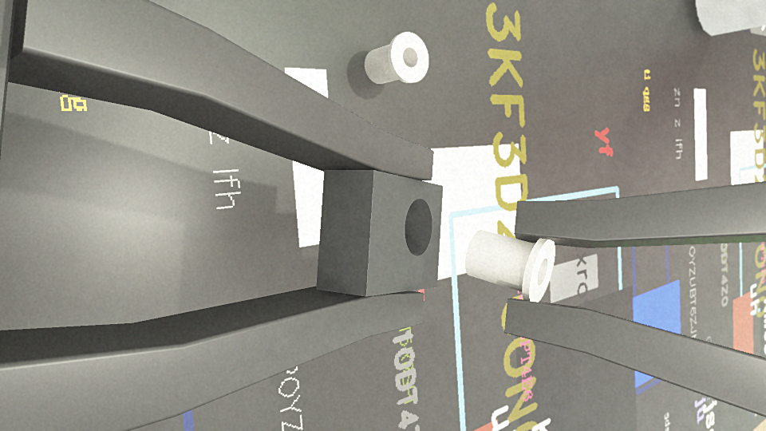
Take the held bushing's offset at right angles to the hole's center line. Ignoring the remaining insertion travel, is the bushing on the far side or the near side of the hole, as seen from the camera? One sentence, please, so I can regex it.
It is on the far side.
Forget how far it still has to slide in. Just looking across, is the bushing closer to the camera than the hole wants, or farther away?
farther away
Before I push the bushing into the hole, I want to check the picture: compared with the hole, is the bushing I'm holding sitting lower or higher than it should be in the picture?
lower
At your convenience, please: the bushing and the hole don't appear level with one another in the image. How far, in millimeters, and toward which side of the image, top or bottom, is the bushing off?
Toward the bottom, 6.2 mm
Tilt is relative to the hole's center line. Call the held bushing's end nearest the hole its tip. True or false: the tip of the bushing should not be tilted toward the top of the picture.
True
